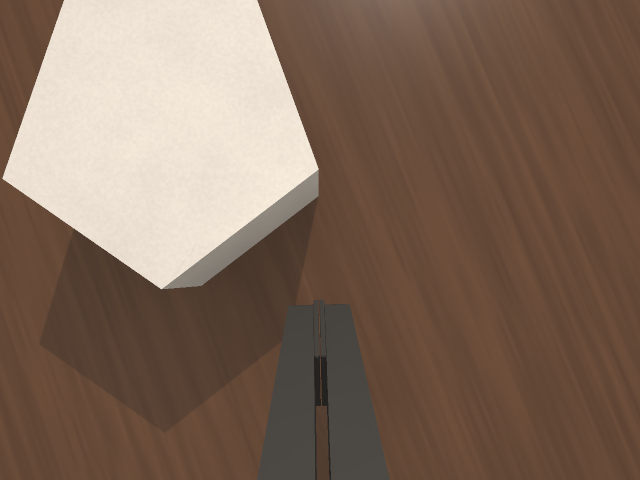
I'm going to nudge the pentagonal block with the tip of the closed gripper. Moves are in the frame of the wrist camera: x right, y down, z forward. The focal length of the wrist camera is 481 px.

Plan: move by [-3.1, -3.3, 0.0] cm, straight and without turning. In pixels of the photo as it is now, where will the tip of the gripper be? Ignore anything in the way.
[173, 170]

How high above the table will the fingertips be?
2.1 cm

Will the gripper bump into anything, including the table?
Yes
